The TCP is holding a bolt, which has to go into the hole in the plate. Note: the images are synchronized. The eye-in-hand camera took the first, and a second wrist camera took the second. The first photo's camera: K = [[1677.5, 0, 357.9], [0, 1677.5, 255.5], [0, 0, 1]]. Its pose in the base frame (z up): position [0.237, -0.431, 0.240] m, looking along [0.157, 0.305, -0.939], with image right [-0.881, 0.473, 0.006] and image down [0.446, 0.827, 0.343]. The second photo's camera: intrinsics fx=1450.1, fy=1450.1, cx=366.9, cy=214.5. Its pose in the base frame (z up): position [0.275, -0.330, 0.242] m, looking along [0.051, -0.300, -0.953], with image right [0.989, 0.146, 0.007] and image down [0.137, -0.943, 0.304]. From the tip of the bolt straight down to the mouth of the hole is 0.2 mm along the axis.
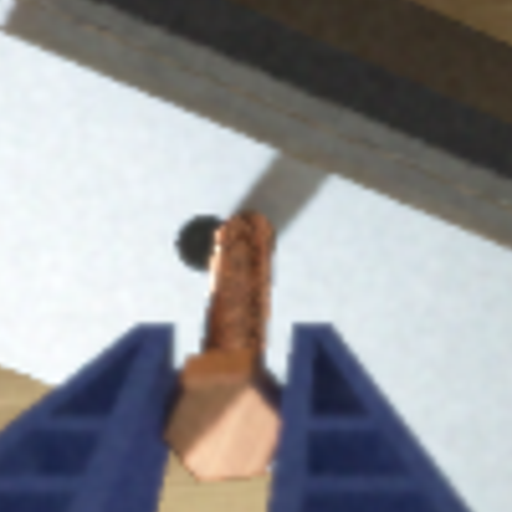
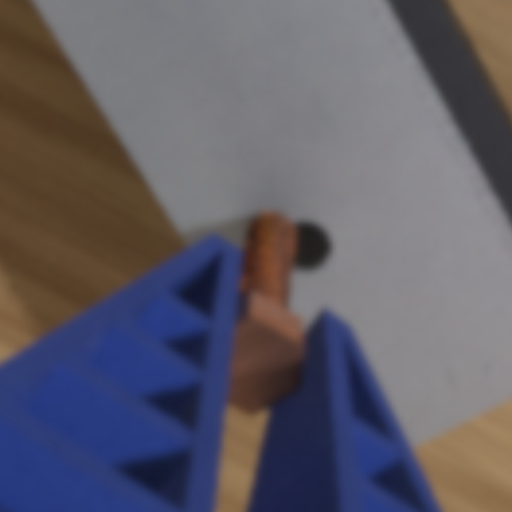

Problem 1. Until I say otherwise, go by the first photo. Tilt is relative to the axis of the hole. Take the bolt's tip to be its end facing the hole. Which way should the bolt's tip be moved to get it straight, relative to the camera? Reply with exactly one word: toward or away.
away
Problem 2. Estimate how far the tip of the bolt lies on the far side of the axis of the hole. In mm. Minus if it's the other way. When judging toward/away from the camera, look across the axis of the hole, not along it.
-2
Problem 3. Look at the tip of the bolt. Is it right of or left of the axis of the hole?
Right
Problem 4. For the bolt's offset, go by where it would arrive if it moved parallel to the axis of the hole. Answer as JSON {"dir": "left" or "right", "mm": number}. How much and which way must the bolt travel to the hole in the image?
{"dir": "left", "mm": 4}
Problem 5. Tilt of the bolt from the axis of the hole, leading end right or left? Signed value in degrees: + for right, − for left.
-1
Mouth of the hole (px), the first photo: (206, 244)
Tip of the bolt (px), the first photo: (247, 236)
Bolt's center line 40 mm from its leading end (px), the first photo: (225, 419)
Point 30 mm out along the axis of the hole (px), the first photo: (179, 362)
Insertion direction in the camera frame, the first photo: [-0.01, -0.34, 0.94]
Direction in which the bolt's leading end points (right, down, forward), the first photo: [-0.02, -0.38, 0.93]
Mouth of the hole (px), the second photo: (304, 246)
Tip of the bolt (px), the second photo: (271, 233)
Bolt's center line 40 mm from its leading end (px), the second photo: (252, 356)
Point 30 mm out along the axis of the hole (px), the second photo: (294, 344)
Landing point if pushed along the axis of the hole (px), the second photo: (271, 233)
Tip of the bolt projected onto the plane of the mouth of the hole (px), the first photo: (247, 235)
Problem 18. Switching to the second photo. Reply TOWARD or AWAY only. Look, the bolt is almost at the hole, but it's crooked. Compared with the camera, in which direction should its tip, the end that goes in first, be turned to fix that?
TOWARD
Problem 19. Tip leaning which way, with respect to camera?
Away from the camera.
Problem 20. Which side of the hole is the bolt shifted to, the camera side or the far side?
The camera side, 1 mm.
